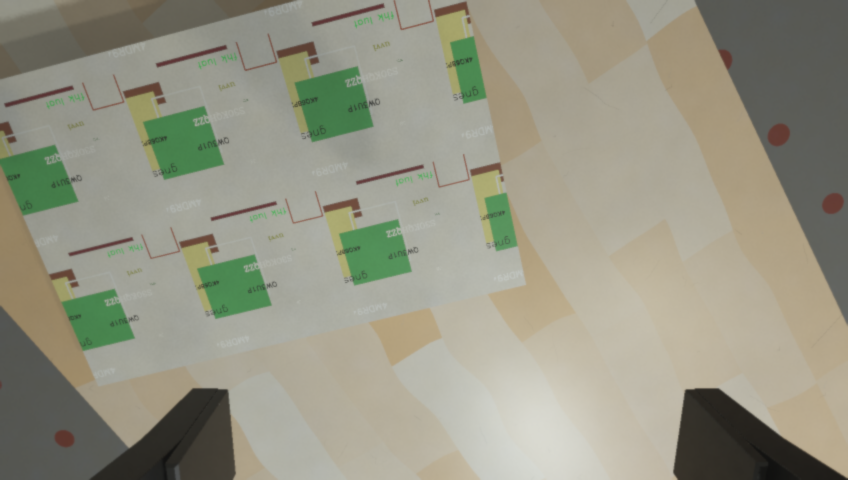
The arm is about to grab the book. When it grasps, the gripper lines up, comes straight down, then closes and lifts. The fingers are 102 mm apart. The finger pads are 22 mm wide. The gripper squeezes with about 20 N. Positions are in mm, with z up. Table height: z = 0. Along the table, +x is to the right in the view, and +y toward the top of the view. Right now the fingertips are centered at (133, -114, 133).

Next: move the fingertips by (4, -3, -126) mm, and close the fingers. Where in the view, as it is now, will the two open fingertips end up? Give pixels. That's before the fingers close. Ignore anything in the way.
(335, 275) and (554, 276)

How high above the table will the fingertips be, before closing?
7 mm

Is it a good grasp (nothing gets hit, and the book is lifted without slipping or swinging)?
No.
